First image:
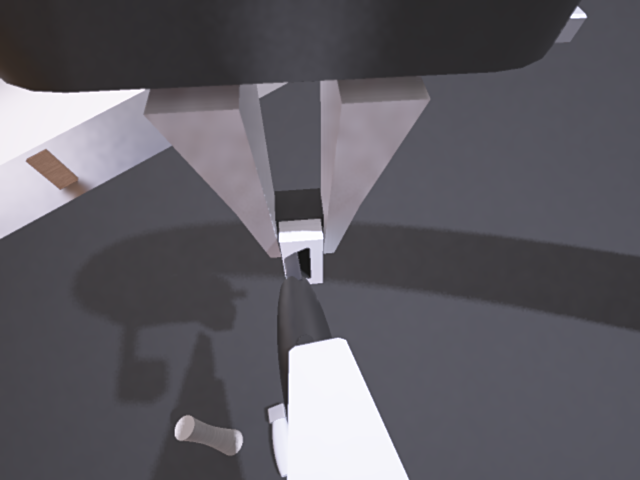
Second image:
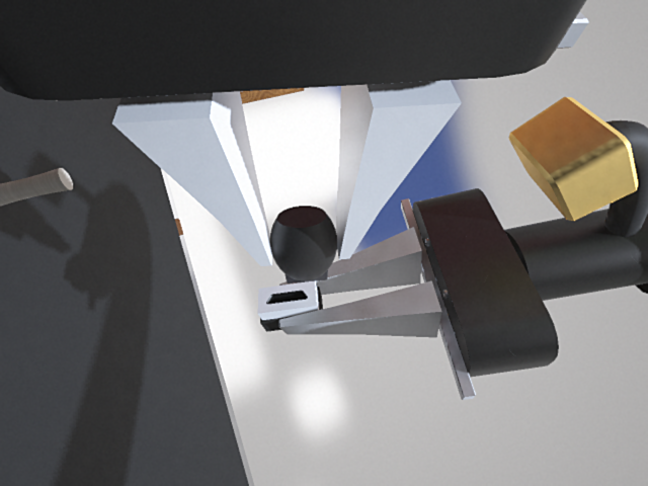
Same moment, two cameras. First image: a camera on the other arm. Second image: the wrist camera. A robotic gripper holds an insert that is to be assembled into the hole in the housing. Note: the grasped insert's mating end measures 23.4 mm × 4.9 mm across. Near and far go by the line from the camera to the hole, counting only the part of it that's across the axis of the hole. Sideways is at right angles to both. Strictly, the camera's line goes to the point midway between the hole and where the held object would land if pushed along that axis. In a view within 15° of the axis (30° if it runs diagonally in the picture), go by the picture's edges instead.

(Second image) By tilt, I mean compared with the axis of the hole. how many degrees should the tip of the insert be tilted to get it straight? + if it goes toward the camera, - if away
+7°
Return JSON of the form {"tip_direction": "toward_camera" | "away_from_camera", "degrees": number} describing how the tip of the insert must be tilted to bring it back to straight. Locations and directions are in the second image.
{"tip_direction": "toward_camera", "degrees": 7}
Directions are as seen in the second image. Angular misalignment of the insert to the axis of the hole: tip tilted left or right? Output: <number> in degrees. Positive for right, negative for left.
-5
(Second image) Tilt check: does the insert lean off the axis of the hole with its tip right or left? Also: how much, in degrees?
5° left
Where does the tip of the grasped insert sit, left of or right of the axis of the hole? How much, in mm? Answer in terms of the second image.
14.9 mm right
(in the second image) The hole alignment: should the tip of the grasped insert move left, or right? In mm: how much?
14.9 mm left
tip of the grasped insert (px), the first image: [292, 272]
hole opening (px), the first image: [303, 264]
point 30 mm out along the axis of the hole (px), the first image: [308, 333]
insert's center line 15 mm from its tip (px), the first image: [298, 307]
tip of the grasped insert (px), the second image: [307, 278]
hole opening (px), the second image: [286, 296]
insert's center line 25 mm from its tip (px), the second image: [305, 257]
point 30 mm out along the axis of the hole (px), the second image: [275, 271]
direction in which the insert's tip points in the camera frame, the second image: [-0.01, 0.51, 0.86]
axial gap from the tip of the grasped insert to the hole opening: 11.8 mm
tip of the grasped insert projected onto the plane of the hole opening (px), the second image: [310, 287]
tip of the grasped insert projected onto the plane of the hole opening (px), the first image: [291, 246]
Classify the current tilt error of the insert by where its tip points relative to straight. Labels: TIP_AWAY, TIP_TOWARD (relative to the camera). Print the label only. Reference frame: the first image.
TIP_AWAY
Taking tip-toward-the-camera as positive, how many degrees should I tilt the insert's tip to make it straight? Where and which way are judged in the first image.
7 degrees
